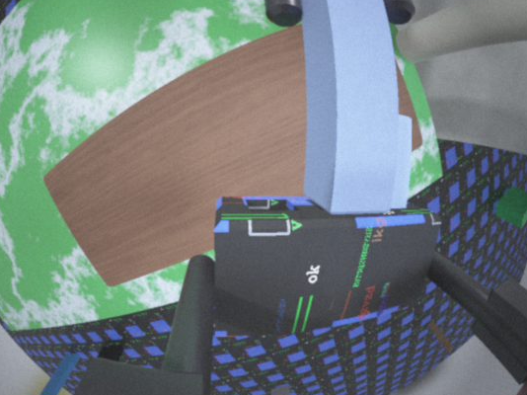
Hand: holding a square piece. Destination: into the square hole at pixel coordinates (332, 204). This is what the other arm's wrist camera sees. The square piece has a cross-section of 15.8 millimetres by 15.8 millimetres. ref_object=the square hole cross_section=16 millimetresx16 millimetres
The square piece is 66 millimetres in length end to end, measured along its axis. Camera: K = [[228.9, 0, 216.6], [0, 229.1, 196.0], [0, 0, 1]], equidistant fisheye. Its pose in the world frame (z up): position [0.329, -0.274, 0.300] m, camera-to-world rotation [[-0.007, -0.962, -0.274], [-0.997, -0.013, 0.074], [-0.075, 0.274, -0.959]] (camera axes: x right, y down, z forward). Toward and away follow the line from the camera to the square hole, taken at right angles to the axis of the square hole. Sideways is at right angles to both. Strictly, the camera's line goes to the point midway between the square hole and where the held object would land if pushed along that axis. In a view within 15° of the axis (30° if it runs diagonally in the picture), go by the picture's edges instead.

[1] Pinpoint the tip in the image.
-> [344, 204]
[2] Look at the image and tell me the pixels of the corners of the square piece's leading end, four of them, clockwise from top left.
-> [306, 196], [353, 197], [385, 212], [331, 214]
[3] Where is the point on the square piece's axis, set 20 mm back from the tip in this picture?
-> [350, 116]
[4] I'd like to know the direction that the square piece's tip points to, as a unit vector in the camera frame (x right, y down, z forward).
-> [0.00, 0.97, 0.24]
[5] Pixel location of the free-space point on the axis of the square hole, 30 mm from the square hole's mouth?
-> [335, 119]
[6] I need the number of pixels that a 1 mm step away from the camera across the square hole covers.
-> 0.6
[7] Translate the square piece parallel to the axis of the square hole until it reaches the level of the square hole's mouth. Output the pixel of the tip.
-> [340, 230]
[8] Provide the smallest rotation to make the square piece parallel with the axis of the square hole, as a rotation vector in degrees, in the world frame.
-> [0, 2, 0]
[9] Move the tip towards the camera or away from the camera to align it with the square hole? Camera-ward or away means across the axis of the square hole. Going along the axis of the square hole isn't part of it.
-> away
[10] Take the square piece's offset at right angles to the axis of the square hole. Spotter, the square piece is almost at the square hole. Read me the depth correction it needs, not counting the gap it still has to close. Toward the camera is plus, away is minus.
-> -29 mm
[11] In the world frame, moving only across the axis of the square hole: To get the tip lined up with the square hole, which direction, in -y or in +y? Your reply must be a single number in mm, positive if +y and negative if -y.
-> -10
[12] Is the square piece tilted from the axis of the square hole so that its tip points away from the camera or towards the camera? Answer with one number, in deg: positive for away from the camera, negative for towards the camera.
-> 2
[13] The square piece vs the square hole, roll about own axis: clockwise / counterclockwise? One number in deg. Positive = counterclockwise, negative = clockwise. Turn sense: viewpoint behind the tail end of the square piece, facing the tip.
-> 0
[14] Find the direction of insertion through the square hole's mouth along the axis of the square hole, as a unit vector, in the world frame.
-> [-1.00, 0.00, 0.08]
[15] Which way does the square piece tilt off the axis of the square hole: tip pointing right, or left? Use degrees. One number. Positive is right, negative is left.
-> -1
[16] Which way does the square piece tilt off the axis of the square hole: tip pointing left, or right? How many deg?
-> 1° left
